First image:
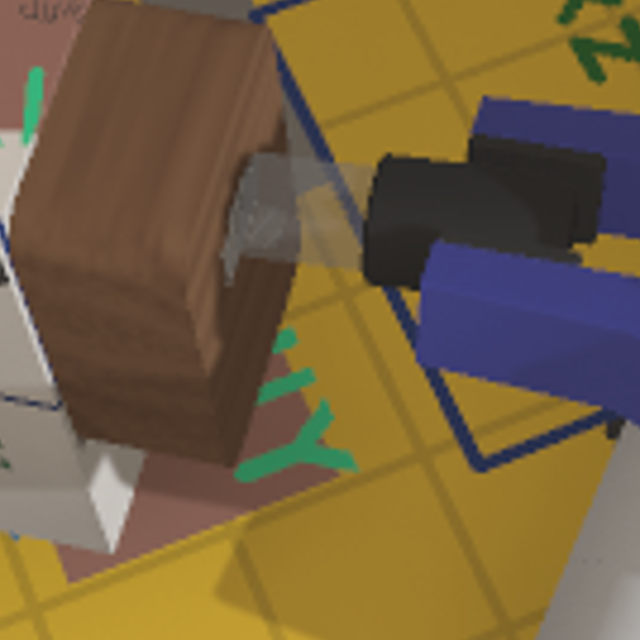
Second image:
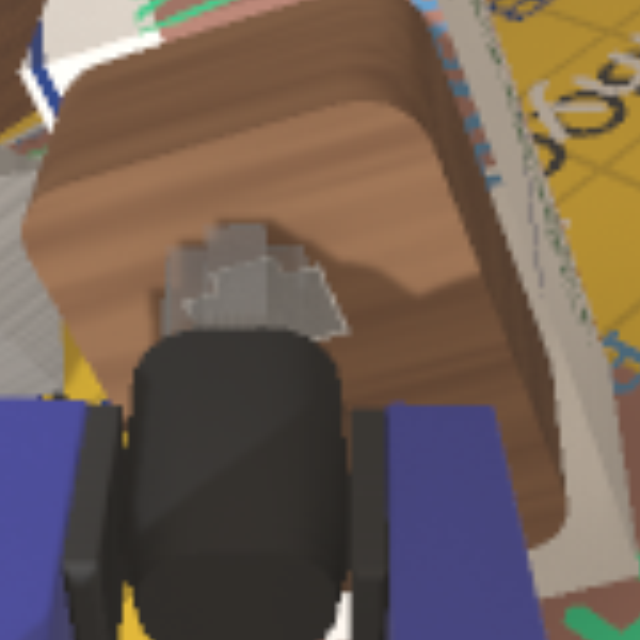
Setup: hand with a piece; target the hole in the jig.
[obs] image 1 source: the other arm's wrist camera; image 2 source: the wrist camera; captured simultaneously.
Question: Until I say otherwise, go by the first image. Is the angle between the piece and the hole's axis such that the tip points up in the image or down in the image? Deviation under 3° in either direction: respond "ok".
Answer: Down
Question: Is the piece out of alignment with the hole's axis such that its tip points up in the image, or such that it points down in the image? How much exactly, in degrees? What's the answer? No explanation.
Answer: Down, 4°
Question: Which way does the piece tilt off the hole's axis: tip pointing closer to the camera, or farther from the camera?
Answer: Closer
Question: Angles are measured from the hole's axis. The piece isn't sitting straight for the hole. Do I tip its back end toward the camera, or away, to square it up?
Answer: Toward
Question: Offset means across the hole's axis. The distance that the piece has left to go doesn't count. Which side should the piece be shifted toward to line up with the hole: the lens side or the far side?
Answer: the far side
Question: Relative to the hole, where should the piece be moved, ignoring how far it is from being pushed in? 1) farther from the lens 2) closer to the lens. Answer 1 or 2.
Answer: 1
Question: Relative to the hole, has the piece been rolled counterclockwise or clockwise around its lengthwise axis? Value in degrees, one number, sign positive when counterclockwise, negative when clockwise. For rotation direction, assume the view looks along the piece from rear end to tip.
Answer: -20
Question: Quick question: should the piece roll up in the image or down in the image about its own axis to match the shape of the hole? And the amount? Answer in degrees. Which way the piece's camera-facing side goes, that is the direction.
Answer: Down, 20°
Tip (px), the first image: (247, 203)
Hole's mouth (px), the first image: (239, 226)
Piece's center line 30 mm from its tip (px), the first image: (499, 234)
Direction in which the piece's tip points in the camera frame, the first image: [-0.99, -0.13, 0.07]
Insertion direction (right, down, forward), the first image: [-0.98, -0.19, 0.11]
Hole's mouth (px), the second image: (265, 316)
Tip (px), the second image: (237, 276)
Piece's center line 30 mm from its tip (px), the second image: (236, 522)
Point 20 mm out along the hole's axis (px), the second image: (250, 473)
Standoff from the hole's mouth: 2 mm
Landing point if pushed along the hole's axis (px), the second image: (238, 265)
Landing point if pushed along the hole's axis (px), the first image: (234, 200)
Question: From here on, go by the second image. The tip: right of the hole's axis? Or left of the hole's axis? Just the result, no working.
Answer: Left
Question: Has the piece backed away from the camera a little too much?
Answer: No
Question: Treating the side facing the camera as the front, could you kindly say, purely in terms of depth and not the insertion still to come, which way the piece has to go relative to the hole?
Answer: Toward the back
